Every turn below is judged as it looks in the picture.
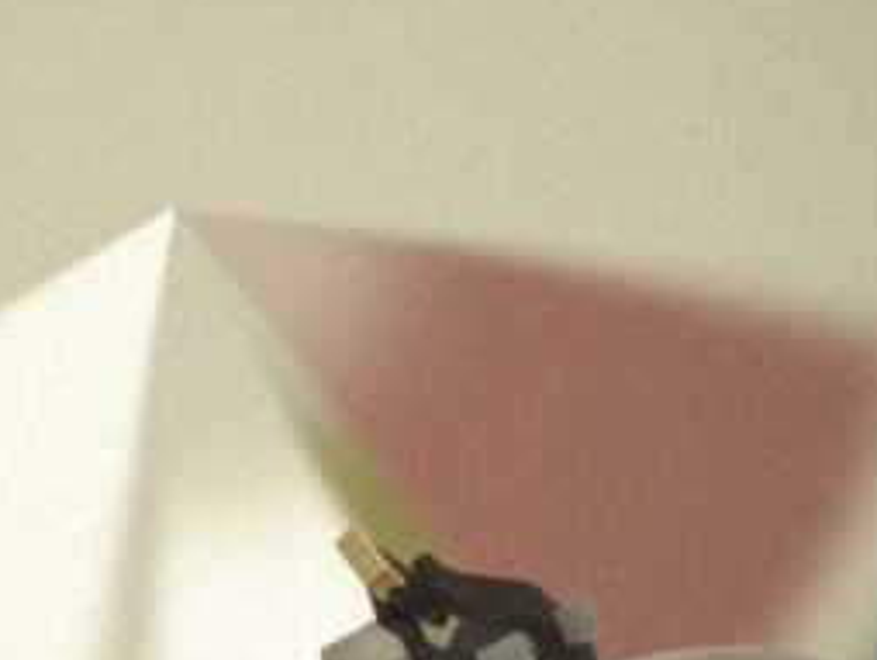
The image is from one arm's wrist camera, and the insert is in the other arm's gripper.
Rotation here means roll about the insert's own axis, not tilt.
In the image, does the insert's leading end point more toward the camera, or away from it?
Toward

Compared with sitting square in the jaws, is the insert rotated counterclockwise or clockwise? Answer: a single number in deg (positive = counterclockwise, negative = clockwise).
16

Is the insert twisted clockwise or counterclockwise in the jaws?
Counterclockwise
